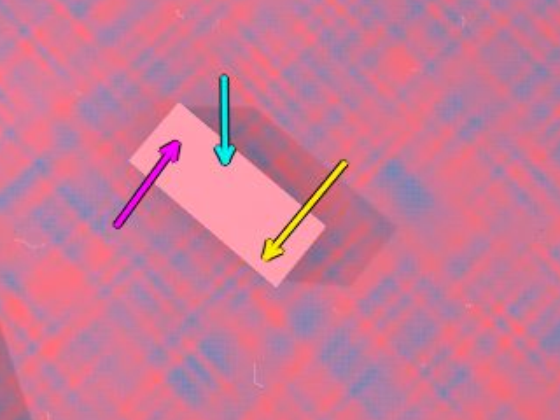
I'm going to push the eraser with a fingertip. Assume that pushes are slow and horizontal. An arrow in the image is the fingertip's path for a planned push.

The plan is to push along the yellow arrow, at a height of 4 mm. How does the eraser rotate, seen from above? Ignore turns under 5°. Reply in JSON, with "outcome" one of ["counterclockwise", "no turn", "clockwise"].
{"outcome": "clockwise"}
